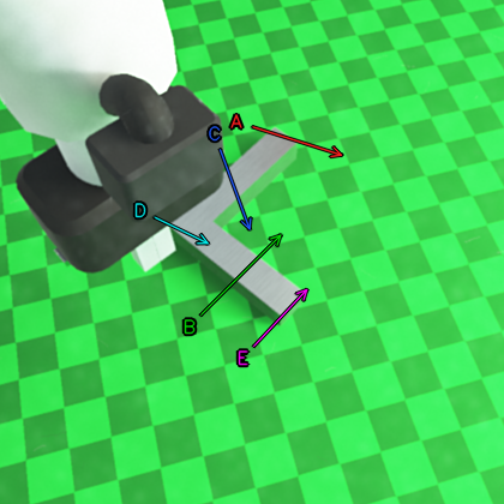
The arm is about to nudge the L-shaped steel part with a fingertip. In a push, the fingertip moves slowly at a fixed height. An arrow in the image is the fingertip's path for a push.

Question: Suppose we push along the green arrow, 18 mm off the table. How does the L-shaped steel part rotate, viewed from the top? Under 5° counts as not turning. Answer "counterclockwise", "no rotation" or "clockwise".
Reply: counterclockwise
